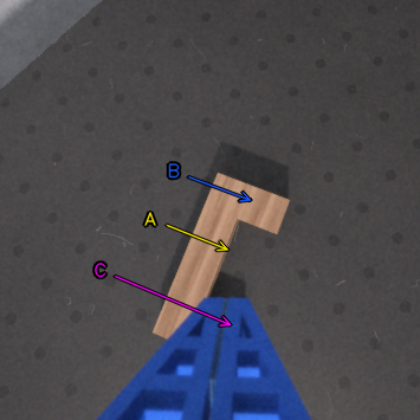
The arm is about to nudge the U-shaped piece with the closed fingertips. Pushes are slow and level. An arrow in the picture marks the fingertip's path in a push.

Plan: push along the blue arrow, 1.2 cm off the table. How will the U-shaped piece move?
It slides, and turns clockwise by about 25° (seen from above).
